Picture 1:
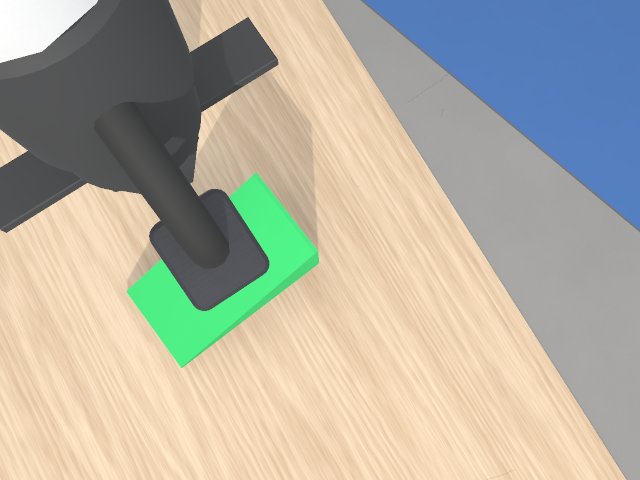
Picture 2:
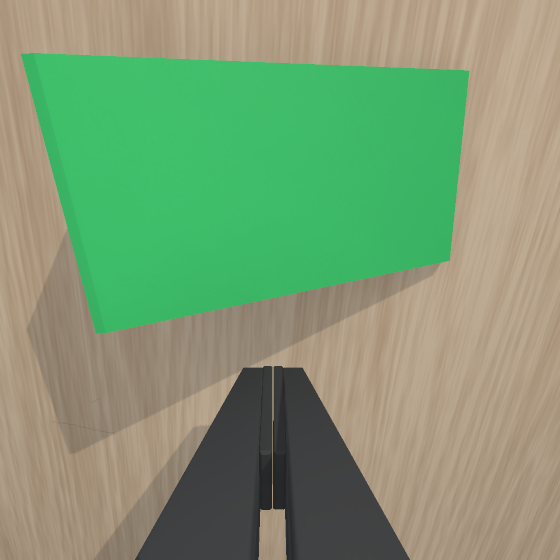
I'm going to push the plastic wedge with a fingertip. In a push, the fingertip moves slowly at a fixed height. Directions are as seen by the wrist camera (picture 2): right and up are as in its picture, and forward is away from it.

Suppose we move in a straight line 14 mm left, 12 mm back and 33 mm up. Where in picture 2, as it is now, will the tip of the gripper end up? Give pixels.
[214, 266]

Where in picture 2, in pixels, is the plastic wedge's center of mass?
[248, 190]

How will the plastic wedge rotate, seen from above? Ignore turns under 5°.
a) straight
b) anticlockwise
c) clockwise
c

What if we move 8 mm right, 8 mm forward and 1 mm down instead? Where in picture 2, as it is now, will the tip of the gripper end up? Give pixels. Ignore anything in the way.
[301, 383]

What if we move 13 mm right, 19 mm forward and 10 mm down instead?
[313, 399]

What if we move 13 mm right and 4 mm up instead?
[322, 374]

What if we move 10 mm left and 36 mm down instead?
[235, 522]
